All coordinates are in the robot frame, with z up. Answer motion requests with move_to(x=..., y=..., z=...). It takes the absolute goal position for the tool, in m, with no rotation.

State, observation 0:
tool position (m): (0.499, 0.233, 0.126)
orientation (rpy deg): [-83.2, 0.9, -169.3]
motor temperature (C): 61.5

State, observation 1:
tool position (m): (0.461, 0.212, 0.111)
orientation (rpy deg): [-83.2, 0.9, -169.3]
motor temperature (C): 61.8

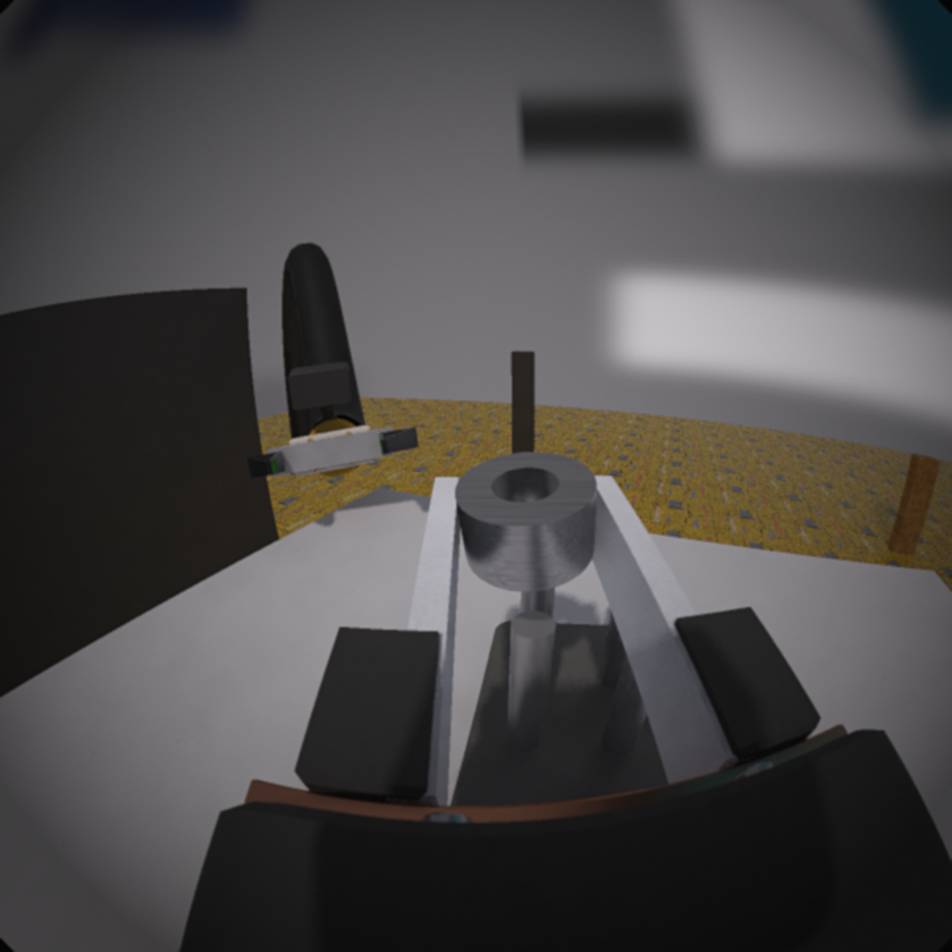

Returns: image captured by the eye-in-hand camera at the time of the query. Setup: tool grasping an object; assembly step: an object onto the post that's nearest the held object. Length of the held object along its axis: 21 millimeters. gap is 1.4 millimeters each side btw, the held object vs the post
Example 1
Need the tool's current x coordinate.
0.461 m

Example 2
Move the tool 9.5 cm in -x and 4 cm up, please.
move_to(x=0.366, y=0.212, z=0.151)

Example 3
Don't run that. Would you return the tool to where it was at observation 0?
move_to(x=0.499, y=0.233, z=0.126)

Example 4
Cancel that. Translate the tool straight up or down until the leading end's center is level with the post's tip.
move_to(x=0.461, y=0.212, z=0.080)
